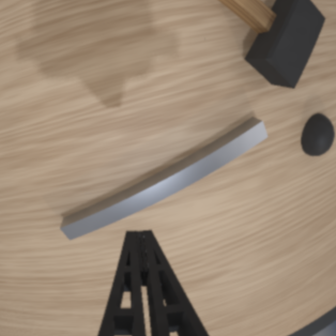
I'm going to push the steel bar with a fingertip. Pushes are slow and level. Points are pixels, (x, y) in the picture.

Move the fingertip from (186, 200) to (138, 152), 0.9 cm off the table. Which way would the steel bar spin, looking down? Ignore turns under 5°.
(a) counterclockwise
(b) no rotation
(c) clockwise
a
